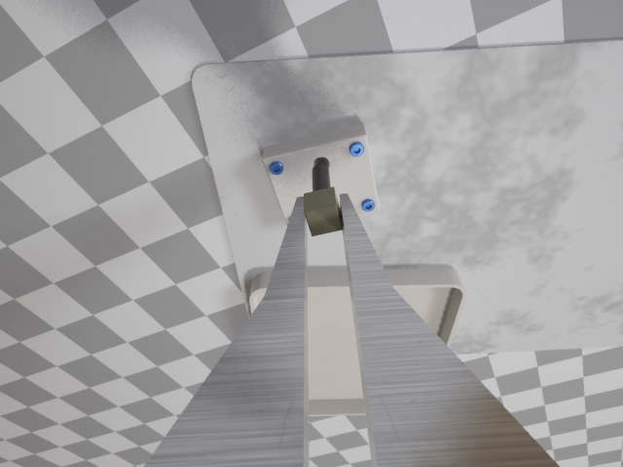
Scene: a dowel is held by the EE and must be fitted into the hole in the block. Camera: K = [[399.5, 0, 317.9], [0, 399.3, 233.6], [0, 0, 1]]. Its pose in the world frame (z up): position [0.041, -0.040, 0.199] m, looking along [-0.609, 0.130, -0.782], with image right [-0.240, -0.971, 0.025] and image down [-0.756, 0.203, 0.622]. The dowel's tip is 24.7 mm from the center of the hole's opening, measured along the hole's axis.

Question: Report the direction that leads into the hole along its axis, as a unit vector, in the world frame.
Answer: [0.00, 0.00, -1.00]
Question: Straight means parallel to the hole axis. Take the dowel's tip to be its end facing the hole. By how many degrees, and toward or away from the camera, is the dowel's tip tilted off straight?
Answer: 3 degrees, away from the camera.
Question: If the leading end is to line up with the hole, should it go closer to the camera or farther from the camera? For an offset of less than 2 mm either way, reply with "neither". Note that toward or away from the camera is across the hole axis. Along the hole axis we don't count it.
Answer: farther
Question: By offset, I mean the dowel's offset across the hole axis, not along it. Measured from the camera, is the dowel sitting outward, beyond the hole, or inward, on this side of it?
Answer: Inward
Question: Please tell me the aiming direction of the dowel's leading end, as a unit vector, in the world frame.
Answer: [-0.04, 0.01, -1.00]
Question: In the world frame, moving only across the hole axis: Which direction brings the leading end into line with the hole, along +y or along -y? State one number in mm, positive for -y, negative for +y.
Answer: -1.3
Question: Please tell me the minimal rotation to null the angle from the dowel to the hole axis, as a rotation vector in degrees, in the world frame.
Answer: [-1, -2, 0]
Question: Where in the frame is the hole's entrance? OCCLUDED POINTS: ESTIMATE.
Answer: x=321, y=164
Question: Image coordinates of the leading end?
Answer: x=320, y=170
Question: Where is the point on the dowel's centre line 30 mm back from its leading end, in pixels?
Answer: x=323, y=210
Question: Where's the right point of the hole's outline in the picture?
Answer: x=329, y=163
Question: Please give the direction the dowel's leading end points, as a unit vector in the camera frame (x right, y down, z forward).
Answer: [-0.03, -0.59, 0.81]
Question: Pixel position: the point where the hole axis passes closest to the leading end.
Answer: x=323, y=192
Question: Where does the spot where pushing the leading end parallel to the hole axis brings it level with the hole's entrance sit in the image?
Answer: x=318, y=143
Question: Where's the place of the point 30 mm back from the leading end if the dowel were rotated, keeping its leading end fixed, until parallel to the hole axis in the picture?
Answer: x=322, y=213
